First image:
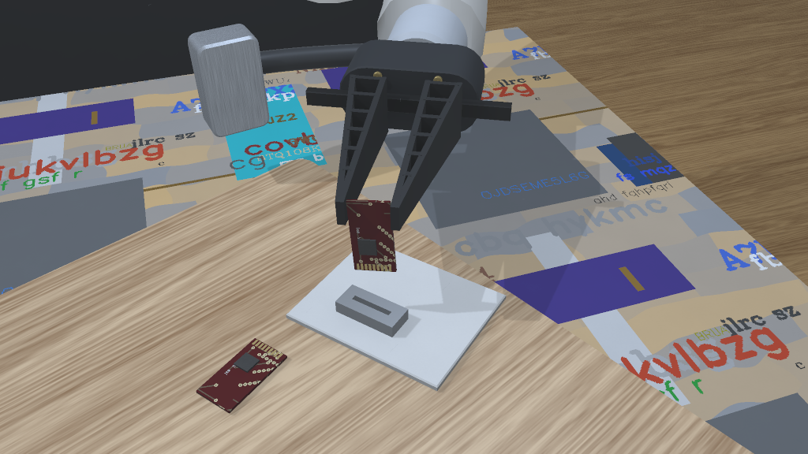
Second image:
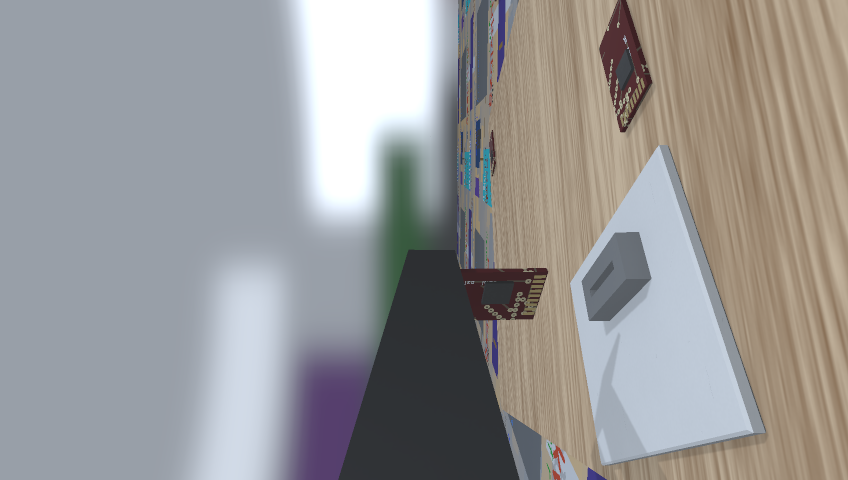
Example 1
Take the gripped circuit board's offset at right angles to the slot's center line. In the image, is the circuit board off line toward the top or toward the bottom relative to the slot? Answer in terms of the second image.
Toward the bottom

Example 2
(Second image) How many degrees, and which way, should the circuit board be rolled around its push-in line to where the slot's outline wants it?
21.7° clockwise.

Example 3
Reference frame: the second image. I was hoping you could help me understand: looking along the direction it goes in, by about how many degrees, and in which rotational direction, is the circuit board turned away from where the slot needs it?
21.7° counterclockwise

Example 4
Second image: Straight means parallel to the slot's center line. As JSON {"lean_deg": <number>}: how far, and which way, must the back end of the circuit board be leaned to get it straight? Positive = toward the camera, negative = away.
{"lean_deg": -7.0}

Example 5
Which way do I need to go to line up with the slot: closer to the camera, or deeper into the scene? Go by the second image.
Deeper into the scene.

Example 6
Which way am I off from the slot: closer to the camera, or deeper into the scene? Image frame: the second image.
Closer to the camera.

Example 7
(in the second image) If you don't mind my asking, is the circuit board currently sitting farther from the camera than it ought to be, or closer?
closer
